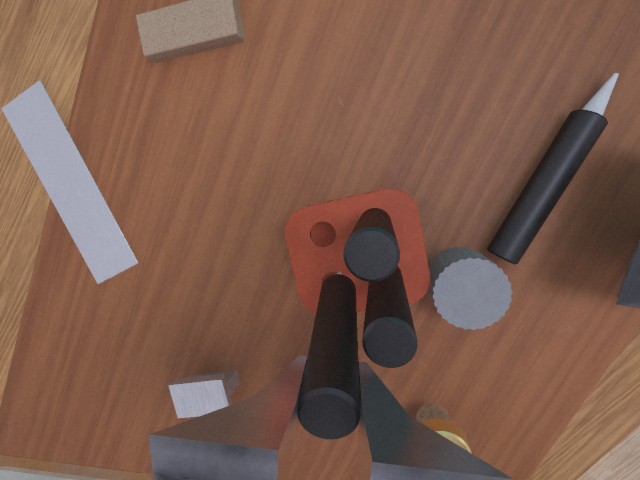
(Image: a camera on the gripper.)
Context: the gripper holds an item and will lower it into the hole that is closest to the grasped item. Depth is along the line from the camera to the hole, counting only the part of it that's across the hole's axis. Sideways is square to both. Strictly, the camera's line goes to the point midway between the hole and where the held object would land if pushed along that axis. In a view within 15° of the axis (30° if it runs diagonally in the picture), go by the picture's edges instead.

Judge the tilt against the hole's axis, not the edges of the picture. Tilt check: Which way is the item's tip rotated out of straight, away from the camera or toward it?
The tip is rotated 5° toward the camera.

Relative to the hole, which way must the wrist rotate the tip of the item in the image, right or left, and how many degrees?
Right, 7 degrees

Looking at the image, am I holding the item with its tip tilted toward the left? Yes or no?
Yes

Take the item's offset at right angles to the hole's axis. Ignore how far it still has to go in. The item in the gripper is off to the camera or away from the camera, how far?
To the camera, 7.0 mm.
